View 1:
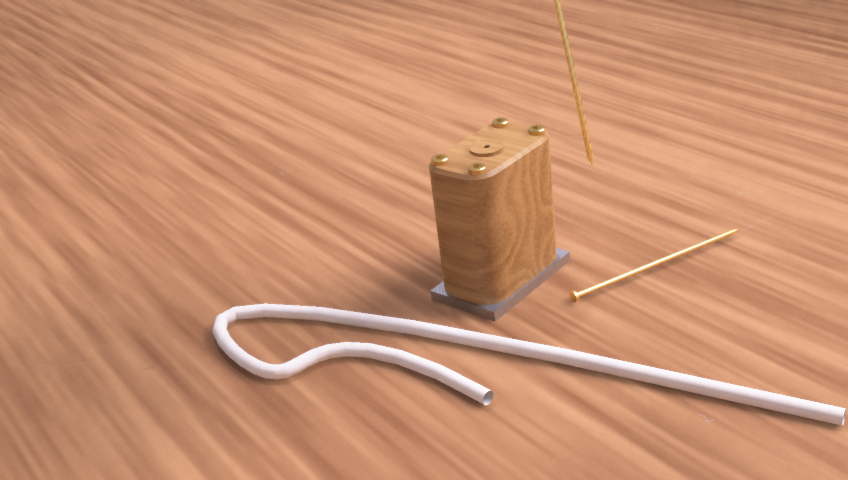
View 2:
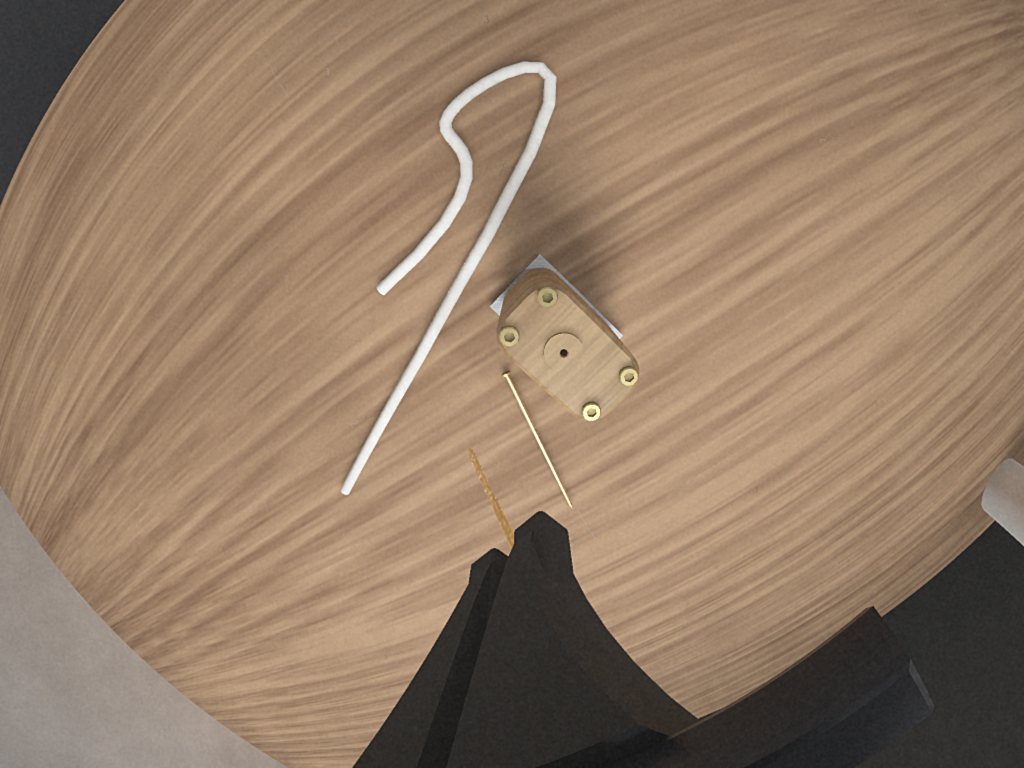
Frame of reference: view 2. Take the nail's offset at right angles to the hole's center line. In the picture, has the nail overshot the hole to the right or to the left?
It has overshot to the left.
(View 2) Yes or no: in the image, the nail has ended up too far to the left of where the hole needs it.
Yes
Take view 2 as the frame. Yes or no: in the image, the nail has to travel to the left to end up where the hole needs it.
No
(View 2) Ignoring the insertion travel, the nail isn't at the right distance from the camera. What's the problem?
It's too far from the camera.
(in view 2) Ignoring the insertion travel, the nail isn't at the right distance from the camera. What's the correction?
Bring it closer to the camera.
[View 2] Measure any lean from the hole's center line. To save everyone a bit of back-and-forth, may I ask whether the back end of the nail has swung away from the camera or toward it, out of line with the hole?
Toward
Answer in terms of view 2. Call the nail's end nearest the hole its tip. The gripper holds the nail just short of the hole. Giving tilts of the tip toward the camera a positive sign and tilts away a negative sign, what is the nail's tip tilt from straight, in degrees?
-7°
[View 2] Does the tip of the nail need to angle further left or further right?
Further right
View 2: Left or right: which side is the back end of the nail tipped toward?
Right
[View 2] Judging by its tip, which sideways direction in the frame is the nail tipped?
Left
